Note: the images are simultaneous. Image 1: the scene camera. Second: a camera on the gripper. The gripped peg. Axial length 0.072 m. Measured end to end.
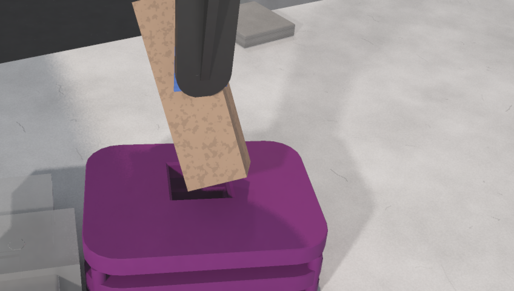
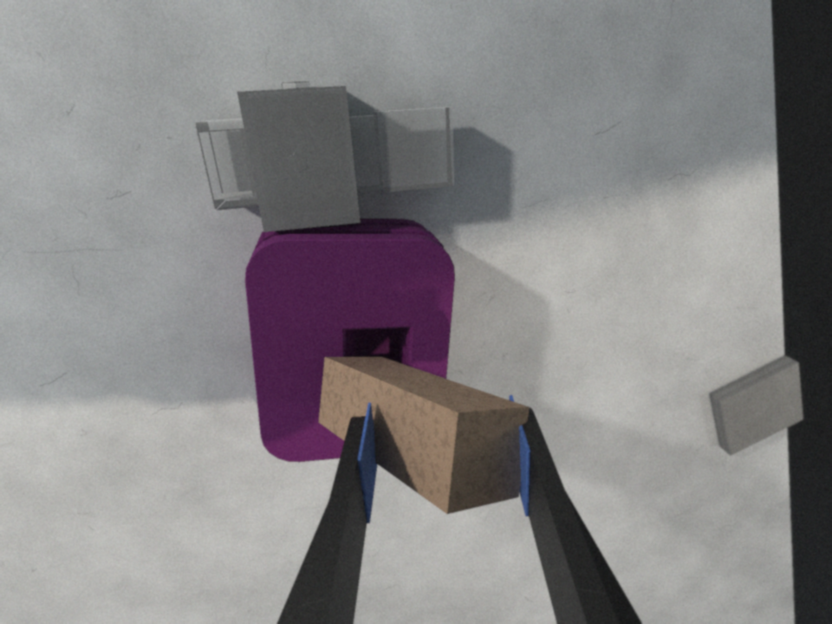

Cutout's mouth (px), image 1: (199, 179)
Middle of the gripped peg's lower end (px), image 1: (220, 176)
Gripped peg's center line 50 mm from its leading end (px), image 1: (184, 51)
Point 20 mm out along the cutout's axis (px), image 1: (201, 138)
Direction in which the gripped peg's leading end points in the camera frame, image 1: [0.26, 0.94, 0.21]
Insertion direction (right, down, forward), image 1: [-0.08, 0.83, 0.55]
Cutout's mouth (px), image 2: (377, 358)
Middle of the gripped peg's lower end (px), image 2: (351, 388)
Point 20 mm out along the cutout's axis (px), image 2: (384, 387)
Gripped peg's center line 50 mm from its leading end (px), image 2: (434, 430)
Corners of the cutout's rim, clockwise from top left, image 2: (345, 331), (410, 328), (407, 383), (346, 387)
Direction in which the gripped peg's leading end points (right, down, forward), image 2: [-0.57, -0.09, 0.82]
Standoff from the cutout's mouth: 9.1 mm
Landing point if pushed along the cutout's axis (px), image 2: (349, 375)
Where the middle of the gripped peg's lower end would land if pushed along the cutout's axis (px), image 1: (219, 194)
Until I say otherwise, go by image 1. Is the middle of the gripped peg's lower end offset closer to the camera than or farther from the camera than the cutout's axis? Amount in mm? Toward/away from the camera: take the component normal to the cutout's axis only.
Closer, 9.3 mm
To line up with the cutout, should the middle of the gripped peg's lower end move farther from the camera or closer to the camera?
Farther
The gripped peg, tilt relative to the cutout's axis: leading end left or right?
Right
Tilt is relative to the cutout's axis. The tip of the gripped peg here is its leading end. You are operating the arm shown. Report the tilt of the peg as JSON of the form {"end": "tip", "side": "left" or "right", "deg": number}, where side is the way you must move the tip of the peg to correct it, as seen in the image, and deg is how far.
{"end": "tip", "side": "left", "deg": 18}
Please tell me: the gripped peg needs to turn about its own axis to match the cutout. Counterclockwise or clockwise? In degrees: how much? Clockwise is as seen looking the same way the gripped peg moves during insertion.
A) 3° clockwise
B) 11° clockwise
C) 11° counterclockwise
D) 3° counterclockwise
C
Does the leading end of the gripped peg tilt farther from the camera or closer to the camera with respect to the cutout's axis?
Closer
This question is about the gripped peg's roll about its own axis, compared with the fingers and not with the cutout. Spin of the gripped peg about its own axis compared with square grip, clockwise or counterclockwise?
Clockwise
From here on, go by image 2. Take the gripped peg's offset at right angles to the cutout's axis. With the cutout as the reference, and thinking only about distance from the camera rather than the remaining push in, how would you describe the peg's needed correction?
Closer to the camera
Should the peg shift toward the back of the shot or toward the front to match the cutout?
Toward the front
